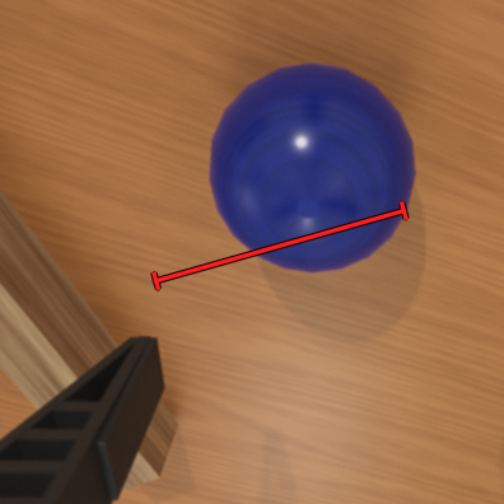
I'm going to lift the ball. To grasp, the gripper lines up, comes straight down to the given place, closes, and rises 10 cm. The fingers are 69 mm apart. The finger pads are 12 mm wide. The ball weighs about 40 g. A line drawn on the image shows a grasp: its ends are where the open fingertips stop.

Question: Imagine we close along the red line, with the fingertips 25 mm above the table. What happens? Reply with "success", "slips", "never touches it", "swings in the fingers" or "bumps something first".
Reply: bumps something first
